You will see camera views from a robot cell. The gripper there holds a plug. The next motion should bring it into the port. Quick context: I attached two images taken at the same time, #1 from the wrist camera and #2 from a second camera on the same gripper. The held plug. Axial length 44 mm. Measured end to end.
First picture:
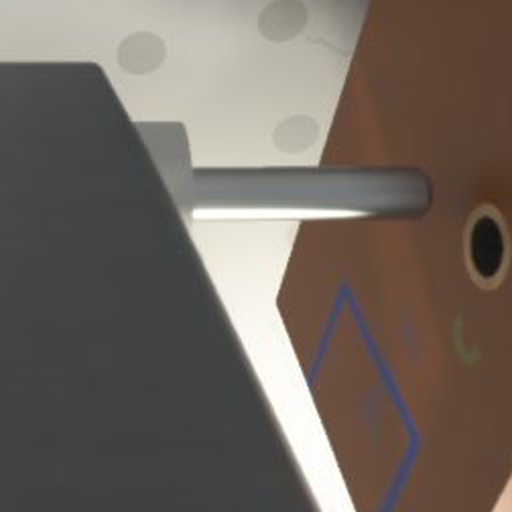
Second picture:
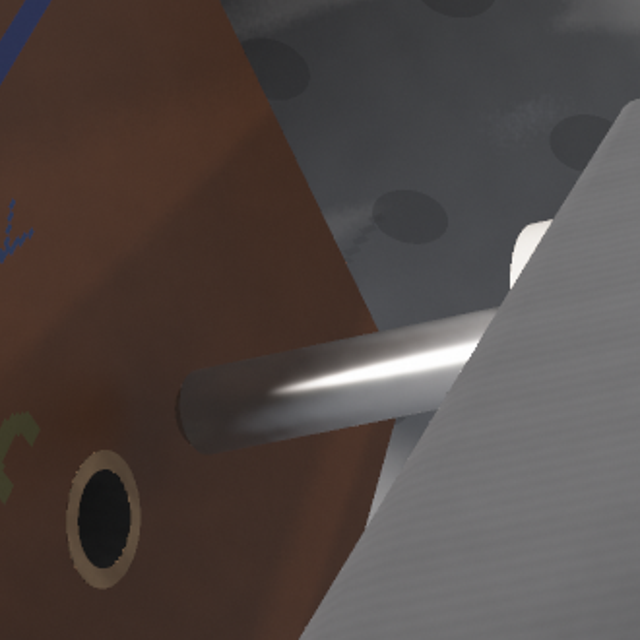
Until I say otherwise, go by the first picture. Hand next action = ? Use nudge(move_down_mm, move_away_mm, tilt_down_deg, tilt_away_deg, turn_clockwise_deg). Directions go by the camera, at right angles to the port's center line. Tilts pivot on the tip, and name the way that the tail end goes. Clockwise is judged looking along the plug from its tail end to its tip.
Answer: nudge(3.6, -4.5, -3, -6, 0)
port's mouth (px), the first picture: (486, 247)
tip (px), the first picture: (425, 193)
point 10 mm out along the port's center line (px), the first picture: (348, 241)
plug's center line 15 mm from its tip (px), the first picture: (221, 193)
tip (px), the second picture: (191, 414)
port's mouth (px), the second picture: (103, 518)
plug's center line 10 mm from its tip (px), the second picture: (391, 373)
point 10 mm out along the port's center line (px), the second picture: (319, 501)
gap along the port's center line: 2.2 mm
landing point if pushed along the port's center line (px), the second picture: (147, 418)
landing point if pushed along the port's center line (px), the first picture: (453, 194)
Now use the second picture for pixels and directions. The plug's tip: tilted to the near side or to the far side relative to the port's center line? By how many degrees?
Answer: far side, 3 degrees
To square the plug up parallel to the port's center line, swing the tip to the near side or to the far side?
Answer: near side
